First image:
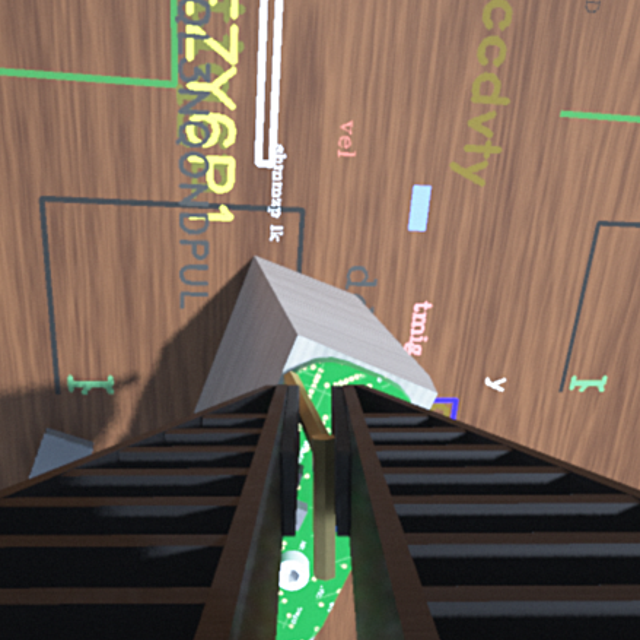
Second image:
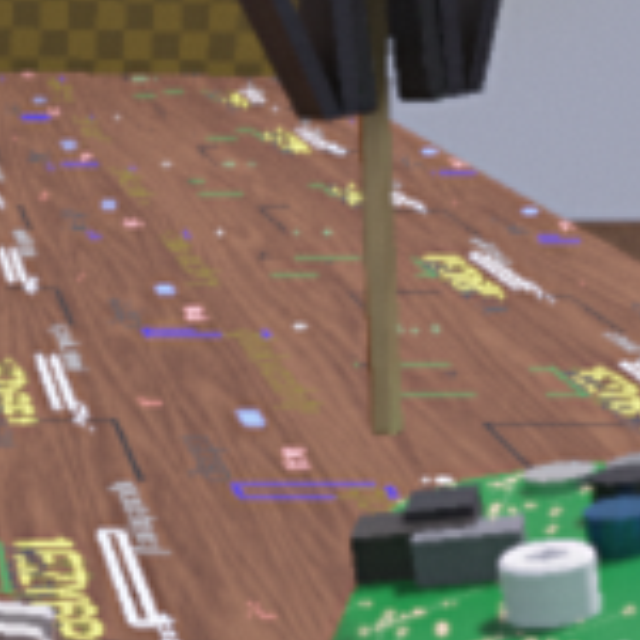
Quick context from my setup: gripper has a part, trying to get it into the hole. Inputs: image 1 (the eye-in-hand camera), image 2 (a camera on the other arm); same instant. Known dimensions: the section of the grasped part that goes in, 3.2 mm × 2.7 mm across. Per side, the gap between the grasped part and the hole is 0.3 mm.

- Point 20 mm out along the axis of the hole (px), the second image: [514, 302]
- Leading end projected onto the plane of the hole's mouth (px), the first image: [290, 376]
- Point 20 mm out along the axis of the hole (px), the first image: [286, 631]
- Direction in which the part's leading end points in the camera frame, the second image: [0.07, 0.98, 0.17]
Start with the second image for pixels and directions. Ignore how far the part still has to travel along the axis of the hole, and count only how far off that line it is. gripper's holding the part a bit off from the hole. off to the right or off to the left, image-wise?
to the left
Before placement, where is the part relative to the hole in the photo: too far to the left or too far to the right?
It's too far to the left.
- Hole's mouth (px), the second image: [545, 554]
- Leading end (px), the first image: [290, 378]
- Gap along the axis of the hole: 1.6 mm
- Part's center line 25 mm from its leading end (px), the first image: [303, 406]
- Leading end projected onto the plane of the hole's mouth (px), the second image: [388, 449]
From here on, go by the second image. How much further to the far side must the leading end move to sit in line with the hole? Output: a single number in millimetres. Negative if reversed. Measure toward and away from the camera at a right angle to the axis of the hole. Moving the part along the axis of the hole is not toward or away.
-43.0
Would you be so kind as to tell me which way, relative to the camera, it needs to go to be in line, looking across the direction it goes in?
Toward the camera
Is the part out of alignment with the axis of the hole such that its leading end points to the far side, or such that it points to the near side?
Near side
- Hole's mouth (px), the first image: [291, 576]
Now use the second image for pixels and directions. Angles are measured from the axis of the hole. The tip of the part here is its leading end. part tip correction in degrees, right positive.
5
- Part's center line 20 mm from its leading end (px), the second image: [378, 223]
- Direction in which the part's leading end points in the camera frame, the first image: [-0.11, -0.27, 0.96]
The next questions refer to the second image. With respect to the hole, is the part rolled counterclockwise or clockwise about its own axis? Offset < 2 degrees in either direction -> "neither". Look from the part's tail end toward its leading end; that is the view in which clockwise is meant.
Counterclockwise
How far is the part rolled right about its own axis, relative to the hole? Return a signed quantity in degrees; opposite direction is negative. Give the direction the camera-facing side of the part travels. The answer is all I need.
+23
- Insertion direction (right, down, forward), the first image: [0.01, -0.37, 0.93]
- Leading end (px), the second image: [386, 433]
